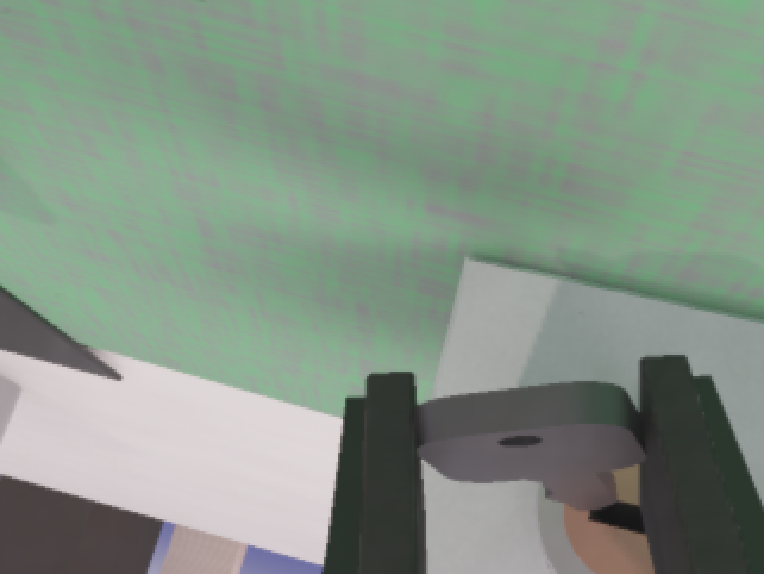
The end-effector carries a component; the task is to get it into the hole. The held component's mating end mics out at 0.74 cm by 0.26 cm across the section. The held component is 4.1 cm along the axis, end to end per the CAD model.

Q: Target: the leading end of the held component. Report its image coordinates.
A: [587, 497]

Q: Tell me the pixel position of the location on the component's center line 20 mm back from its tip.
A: [553, 459]

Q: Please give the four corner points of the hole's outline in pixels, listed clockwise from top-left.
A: [592, 493], [660, 511], [656, 538], [587, 520]

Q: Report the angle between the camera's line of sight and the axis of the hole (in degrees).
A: 8.0

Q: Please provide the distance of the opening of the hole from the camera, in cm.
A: 16.3 cm

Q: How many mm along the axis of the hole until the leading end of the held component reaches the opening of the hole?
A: Can't tell exactly from nearly end-on: probably 0 to 7 mm. A look from the side would help.

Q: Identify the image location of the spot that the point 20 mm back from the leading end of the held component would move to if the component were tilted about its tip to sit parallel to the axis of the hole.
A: [578, 464]

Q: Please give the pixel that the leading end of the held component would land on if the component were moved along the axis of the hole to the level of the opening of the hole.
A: [587, 498]

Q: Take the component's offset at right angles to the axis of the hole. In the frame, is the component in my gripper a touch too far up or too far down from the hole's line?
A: up

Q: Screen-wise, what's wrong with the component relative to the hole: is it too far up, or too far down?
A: It's too far up on the screen.

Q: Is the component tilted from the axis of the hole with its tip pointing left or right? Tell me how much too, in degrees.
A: 6.9 degrees right

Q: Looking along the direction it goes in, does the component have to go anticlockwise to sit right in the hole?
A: No

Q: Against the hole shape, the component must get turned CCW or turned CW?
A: CW

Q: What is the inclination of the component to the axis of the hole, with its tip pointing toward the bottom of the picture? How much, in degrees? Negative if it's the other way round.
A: 1.4
